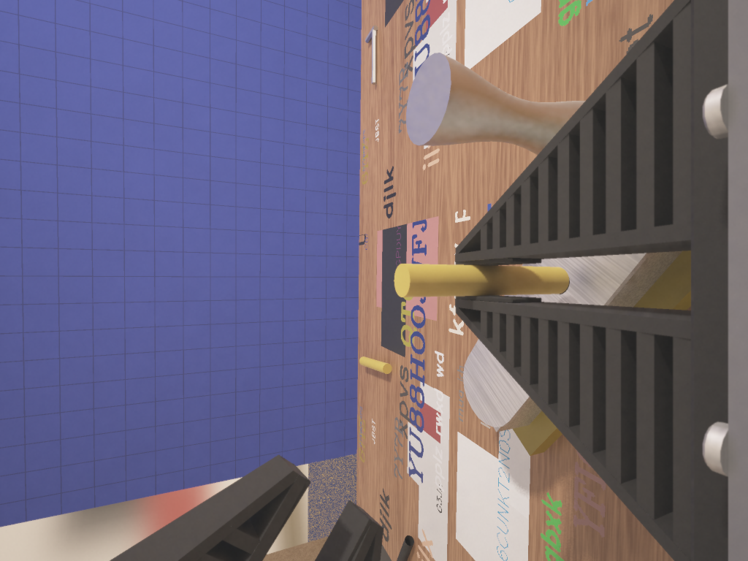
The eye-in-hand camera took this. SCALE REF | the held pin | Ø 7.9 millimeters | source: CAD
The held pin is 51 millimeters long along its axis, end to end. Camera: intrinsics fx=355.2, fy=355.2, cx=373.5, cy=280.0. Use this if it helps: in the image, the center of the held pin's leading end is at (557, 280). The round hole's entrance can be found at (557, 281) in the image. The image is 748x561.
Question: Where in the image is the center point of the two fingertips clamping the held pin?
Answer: (468, 280)
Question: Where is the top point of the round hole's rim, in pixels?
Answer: (557, 268)
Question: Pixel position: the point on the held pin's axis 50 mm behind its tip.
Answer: (404, 280)
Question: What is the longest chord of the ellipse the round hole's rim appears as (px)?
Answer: 26 px
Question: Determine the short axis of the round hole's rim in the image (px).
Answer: 23 px
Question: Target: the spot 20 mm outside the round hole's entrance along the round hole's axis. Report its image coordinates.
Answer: (508, 281)
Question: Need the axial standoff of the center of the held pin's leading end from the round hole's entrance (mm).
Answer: 7 mm
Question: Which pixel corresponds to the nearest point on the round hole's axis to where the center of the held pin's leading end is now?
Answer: (542, 281)
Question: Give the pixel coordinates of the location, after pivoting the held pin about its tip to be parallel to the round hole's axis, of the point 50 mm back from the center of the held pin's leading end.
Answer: (404, 280)
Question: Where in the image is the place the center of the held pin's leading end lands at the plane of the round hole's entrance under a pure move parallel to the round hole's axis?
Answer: (572, 280)
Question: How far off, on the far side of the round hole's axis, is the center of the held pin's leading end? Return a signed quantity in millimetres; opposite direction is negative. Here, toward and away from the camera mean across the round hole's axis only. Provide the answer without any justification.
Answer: -5
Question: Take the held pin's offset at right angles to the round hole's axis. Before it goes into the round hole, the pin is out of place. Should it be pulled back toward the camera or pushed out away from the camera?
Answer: Pushed out
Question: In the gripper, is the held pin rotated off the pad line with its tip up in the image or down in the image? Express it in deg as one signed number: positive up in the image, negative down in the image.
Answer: 0.0
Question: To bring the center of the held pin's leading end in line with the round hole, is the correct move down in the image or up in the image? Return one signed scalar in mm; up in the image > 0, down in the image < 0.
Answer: 0
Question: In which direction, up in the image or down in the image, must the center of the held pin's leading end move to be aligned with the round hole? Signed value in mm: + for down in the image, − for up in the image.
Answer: 0
